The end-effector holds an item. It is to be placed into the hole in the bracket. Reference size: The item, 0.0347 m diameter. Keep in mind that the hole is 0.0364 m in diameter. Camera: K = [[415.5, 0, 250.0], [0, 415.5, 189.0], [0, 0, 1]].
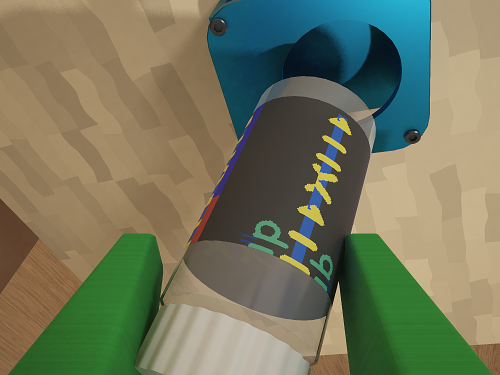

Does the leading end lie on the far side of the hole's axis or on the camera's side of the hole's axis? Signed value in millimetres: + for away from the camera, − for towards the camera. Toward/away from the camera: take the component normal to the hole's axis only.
4.4
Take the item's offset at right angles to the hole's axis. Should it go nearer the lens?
Yes
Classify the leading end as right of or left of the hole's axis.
left
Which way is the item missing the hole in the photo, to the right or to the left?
It's missing it to the left.
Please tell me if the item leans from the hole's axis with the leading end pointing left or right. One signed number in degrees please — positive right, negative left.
14
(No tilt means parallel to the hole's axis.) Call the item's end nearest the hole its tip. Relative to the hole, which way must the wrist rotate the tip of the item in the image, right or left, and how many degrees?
Left, 14 degrees
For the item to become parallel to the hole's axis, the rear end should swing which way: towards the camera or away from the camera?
towards
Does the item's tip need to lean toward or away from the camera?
It needs to lean away from the camera.
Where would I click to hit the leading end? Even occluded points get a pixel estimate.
(315, 121)
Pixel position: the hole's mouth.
(340, 79)
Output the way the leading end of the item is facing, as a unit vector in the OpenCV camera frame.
[0.34, -0.77, 0.54]
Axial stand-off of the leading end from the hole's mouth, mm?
16.9 mm
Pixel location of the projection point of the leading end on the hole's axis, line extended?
(341, 106)
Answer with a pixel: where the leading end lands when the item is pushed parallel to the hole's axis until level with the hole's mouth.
(316, 93)
